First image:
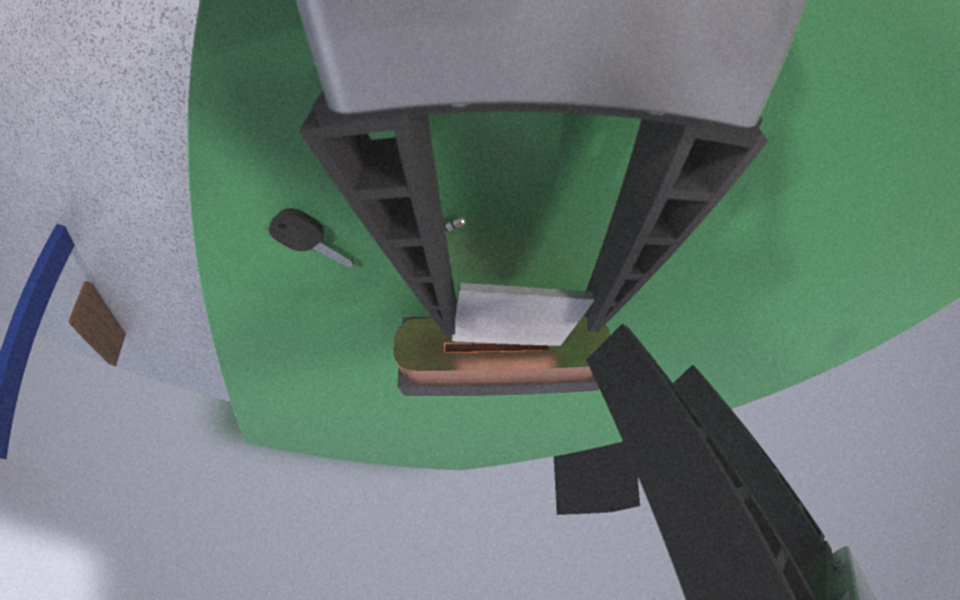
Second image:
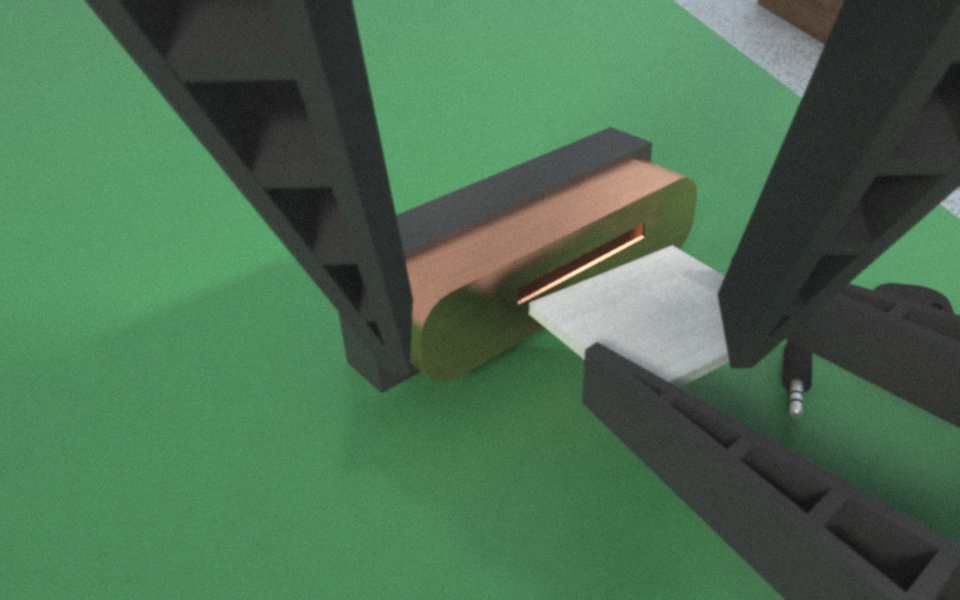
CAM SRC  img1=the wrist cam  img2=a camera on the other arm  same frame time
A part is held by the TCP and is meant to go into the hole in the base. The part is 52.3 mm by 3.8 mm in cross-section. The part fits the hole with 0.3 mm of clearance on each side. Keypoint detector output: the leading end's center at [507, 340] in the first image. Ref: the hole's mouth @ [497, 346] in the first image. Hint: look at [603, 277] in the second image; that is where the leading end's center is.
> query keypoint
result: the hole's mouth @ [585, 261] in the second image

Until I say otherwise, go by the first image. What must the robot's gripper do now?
Swing the part's rear end 7° left, pivoting on its leading end. Move the part 5 mm left and 1 mm farther from the camera. Then slide it straight in.
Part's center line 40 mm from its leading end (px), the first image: [526, 297]
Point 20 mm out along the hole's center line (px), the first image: [498, 329]
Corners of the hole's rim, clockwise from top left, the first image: [445, 343], [548, 341], [549, 349], [444, 351]
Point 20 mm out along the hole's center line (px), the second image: [636, 288]
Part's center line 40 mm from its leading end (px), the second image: [708, 349]
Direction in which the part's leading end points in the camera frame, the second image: [-0.54, -0.47, 0.70]
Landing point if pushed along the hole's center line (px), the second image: [574, 262]
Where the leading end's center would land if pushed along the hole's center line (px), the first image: [506, 349]
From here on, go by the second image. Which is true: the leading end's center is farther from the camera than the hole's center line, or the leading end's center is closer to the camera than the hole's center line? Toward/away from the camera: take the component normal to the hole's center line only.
Closer
